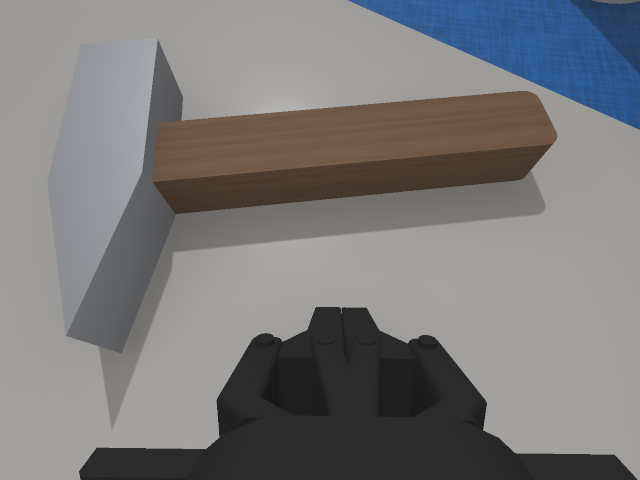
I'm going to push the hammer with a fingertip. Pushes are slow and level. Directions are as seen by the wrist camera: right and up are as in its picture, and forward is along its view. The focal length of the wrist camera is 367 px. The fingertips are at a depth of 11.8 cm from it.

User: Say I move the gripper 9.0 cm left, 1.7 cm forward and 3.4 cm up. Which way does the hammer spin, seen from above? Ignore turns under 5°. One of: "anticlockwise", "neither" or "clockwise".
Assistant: clockwise
